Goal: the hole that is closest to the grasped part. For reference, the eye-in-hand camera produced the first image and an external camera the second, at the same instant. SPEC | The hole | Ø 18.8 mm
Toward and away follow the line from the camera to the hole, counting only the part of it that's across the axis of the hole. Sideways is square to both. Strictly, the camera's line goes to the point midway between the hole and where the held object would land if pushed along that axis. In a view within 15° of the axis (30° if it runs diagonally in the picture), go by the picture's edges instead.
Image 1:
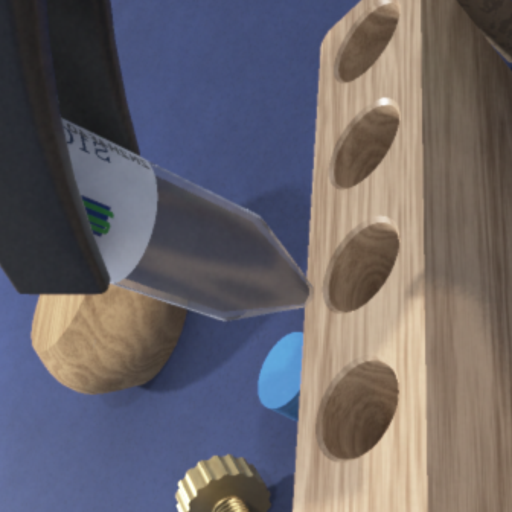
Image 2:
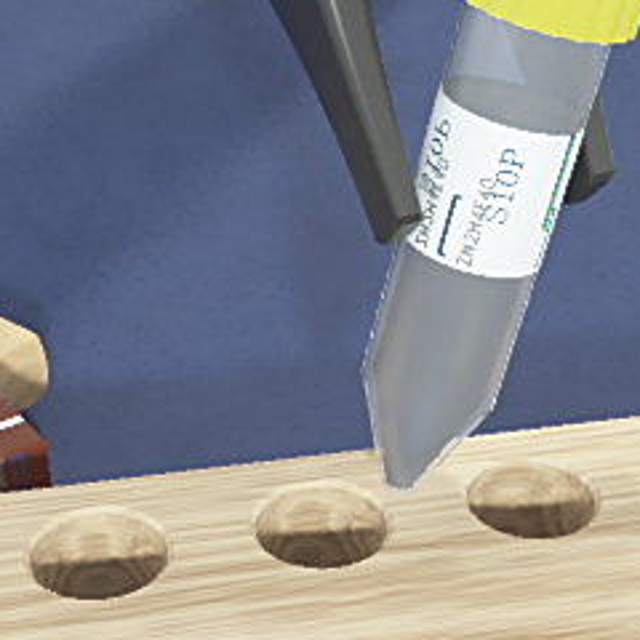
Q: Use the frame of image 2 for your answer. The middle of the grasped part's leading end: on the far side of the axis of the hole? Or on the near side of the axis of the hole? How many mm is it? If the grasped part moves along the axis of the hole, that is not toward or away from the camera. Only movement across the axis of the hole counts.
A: near side, 3 mm

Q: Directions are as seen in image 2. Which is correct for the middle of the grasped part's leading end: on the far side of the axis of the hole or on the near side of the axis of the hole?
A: near side

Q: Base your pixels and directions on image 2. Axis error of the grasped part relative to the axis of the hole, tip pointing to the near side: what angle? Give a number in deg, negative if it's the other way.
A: 4.9

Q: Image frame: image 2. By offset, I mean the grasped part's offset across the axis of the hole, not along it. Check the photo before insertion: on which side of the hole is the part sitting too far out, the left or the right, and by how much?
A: The right, 10 mm

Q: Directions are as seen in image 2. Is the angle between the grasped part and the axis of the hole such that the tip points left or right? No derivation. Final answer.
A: left

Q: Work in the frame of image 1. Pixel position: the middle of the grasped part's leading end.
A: [305, 295]

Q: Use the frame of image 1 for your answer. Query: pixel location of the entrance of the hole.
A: [359, 264]

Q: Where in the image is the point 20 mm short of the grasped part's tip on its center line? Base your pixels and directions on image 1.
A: [217, 259]

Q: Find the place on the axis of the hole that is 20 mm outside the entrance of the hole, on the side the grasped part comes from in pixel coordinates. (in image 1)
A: [280, 206]

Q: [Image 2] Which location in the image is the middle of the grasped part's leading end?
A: [397, 486]

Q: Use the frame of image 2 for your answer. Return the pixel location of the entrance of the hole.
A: [321, 522]

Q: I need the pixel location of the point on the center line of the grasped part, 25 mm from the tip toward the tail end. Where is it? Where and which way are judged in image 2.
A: [445, 327]

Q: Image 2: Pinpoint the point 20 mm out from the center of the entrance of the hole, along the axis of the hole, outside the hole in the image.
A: [323, 404]

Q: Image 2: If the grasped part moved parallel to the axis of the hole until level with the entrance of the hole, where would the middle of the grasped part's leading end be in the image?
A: [395, 536]

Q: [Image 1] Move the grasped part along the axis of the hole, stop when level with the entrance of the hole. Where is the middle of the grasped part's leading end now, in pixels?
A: [338, 316]
